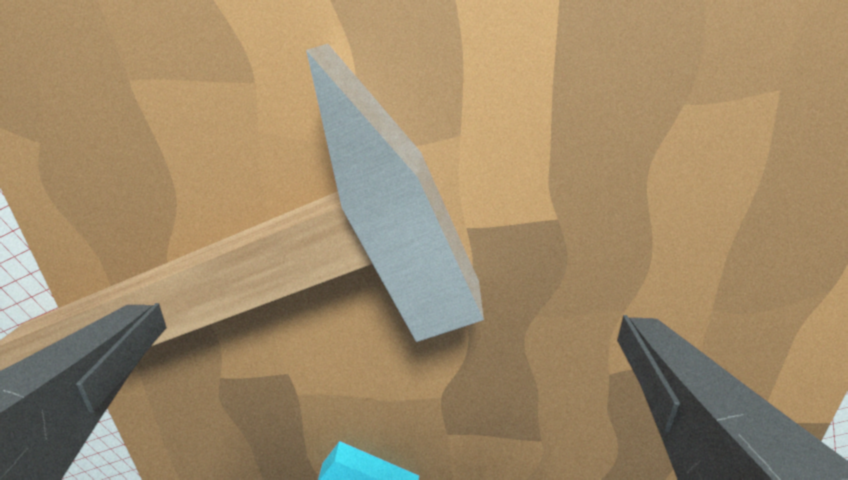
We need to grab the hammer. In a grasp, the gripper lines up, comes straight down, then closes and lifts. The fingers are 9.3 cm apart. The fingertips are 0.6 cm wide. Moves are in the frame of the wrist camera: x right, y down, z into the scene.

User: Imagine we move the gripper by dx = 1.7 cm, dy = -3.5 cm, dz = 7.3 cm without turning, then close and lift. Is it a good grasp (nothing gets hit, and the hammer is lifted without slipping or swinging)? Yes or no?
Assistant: Yes
